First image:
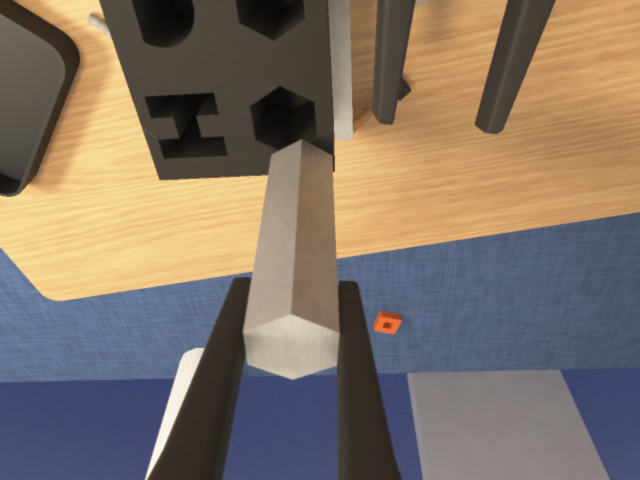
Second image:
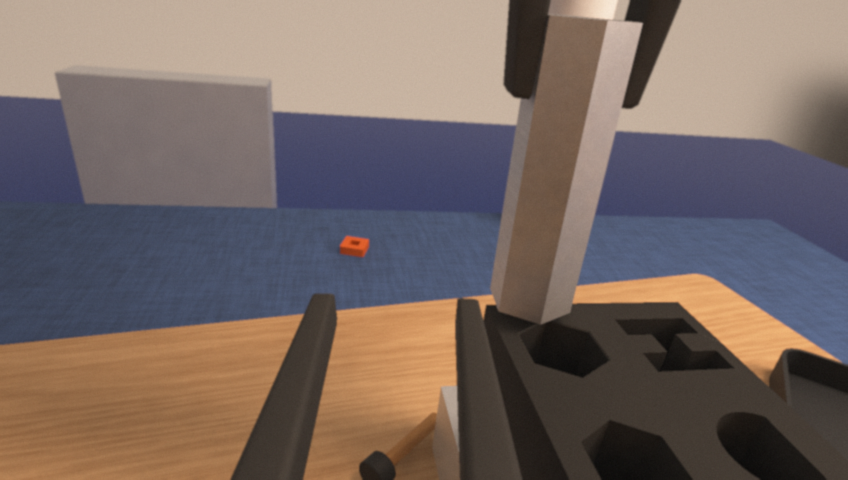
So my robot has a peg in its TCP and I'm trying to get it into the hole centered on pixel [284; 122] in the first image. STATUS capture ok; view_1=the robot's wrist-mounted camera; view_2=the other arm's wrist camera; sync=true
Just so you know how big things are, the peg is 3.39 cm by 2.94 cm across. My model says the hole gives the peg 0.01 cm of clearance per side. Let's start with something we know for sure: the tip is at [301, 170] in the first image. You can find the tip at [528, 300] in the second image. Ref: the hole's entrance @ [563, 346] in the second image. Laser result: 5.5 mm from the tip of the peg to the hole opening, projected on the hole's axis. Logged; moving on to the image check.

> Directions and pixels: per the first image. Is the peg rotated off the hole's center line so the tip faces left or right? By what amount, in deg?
1 degree left
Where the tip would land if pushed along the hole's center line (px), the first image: [302, 164]
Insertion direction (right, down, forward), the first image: [0.01, -0.64, 0.77]
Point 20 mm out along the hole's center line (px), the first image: [281, 142]
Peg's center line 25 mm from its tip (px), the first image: [300, 199]
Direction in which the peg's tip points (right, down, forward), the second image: [-0.08, 0.89, 0.45]
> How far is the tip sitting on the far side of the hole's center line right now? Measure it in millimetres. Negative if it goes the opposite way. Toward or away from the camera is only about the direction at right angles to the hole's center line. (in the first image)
+21.4
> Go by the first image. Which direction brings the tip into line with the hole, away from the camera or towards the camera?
Towards
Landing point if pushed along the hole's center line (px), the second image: [526, 311]
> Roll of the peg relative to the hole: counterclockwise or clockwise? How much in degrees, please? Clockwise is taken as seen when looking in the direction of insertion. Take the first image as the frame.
5 degrees clockwise
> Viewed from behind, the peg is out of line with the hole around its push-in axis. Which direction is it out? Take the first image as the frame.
Clockwise
